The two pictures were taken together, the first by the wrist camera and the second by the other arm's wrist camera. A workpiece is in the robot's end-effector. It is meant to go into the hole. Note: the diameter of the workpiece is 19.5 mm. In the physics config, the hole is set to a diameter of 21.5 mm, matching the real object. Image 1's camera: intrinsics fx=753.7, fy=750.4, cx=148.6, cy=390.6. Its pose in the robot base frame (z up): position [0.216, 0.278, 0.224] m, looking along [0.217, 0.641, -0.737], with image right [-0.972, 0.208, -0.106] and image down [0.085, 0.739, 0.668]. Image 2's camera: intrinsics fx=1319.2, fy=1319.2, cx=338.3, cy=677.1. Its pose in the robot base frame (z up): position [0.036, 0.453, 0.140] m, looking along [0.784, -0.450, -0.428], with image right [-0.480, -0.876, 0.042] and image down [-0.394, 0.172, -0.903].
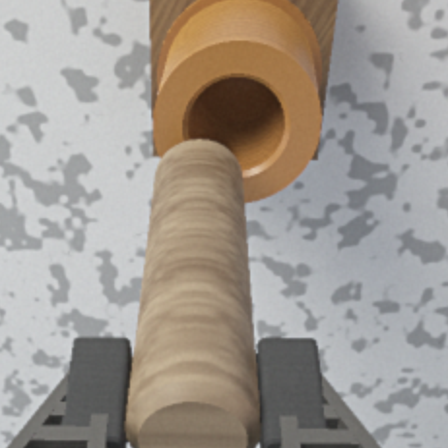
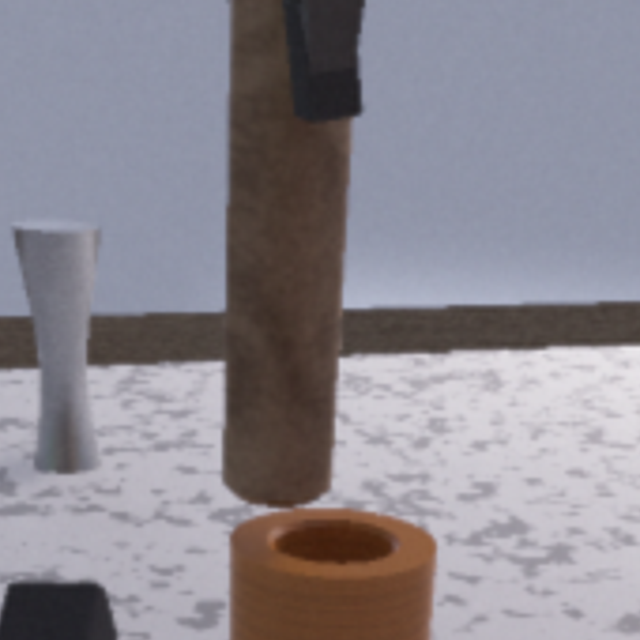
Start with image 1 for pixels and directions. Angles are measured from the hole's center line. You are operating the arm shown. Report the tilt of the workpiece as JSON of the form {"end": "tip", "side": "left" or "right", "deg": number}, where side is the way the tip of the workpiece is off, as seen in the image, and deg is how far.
{"end": "tip", "side": "left", "deg": 3}

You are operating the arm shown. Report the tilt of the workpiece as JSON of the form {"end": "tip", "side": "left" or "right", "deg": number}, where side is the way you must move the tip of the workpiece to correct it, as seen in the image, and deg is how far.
{"end": "tip", "side": "right", "deg": 3}

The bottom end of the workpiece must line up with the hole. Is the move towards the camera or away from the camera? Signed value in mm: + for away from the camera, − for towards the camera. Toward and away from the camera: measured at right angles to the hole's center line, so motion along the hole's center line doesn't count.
-8.9

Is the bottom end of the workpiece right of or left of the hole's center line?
Left

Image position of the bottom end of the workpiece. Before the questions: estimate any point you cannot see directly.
[198, 177]

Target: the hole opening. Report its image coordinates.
[235, 128]

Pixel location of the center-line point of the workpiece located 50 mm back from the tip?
[195, 310]

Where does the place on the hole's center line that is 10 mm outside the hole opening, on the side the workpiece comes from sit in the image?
[234, 147]

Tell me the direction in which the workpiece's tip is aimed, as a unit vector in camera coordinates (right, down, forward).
[0.06, -0.67, 0.74]

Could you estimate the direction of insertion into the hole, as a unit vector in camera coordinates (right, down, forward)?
[0.11, -0.67, 0.74]

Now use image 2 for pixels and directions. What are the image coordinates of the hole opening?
[333, 540]

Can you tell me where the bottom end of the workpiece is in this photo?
[276, 492]

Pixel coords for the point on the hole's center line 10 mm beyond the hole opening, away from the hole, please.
[336, 485]

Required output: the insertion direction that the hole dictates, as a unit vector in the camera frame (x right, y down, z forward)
[-0.04, 0.90, 0.43]

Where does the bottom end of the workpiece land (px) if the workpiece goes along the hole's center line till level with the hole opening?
[275, 529]

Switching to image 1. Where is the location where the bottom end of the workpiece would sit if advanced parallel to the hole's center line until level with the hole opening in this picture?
[200, 164]

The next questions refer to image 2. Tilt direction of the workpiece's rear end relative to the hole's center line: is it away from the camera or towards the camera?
Towards

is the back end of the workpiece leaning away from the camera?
no
